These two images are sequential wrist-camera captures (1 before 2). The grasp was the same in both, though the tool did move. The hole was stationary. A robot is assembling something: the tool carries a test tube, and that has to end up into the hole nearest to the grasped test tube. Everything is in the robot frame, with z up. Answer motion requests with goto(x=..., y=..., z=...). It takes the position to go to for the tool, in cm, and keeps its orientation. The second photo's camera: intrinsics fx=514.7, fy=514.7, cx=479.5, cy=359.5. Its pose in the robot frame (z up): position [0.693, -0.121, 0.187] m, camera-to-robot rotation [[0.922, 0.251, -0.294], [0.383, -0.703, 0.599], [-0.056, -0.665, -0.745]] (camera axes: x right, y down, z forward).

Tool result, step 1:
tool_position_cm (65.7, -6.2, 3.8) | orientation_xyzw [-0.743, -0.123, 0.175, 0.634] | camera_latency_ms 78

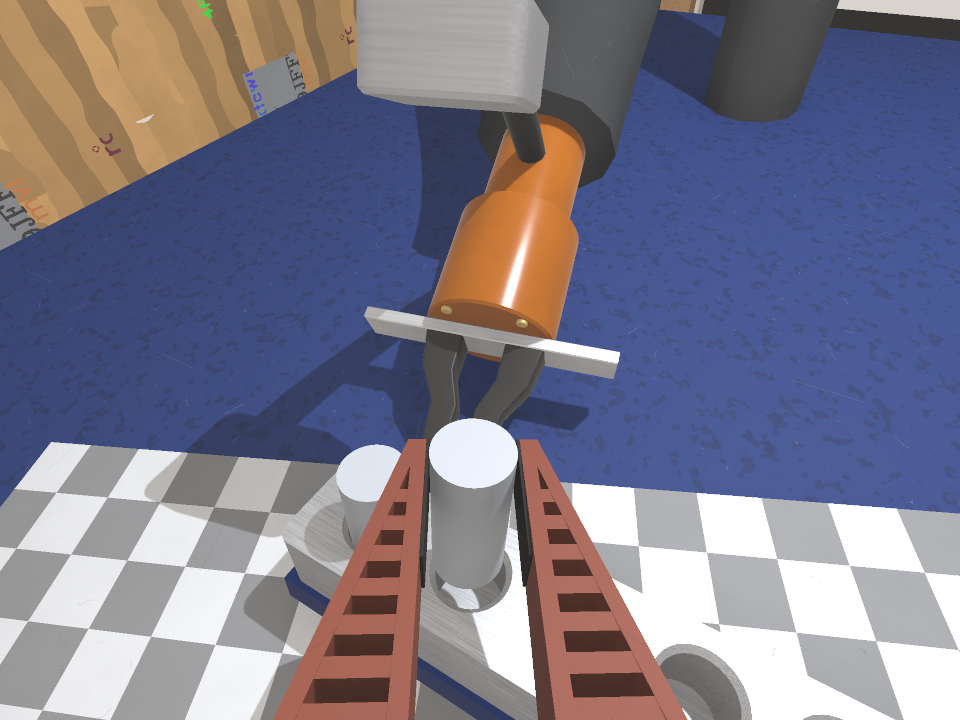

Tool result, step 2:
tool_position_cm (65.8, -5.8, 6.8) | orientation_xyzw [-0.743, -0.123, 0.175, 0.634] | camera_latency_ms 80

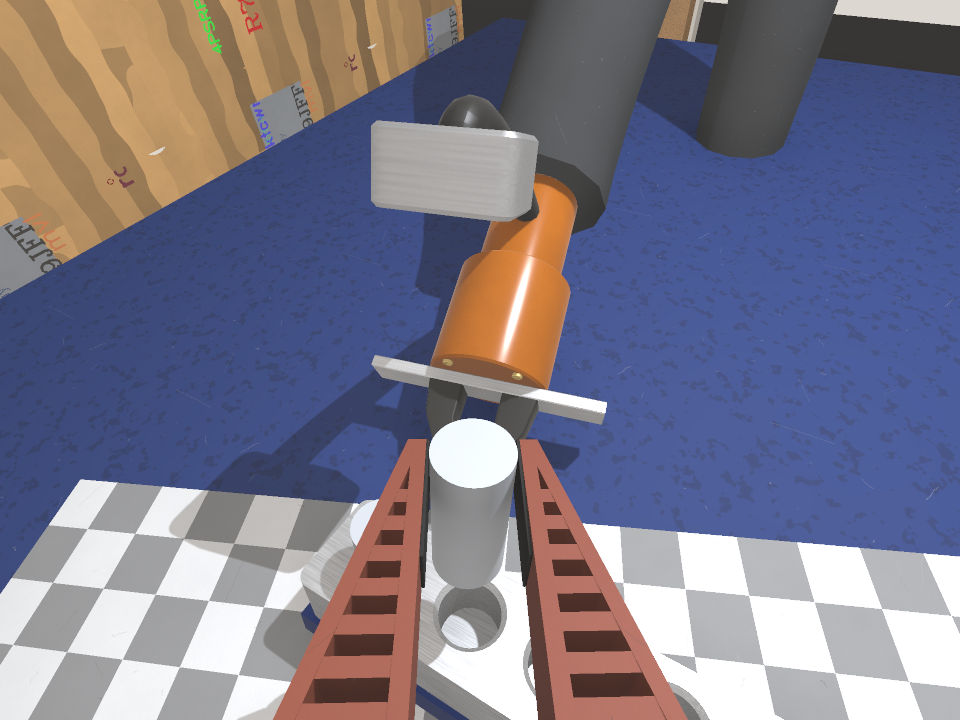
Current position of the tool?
(65.8, -5.8, 6.8)
